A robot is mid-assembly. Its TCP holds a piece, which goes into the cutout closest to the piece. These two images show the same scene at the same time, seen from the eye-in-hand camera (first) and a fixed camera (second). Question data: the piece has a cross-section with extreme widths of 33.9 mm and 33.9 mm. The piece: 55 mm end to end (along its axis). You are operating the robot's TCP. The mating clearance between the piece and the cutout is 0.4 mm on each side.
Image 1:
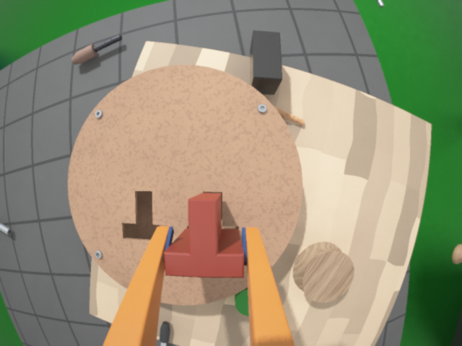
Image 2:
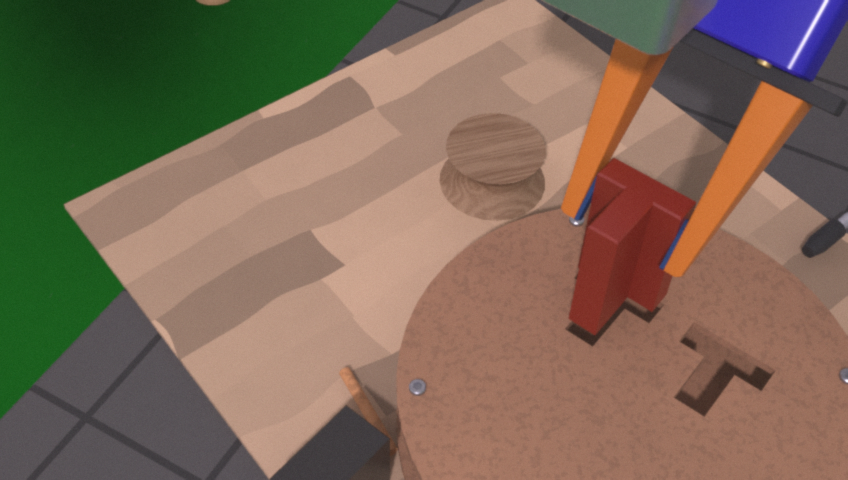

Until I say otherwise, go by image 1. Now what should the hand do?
It's lined up and straight, so push it straight in.
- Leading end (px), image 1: (212, 219)
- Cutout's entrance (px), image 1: (212, 218)
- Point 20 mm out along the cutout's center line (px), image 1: (210, 223)
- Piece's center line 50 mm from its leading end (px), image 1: (203, 237)
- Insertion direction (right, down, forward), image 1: [-0.02, 0.03, 1.00]
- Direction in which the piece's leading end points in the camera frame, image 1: [-0.03, 0.03, 1.00]
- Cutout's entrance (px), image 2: (603, 309)
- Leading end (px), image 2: (605, 300)
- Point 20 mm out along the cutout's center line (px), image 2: (611, 277)
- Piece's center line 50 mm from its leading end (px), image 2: (627, 214)
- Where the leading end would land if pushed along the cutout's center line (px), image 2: (603, 309)
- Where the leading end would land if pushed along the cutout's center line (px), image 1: (212, 218)
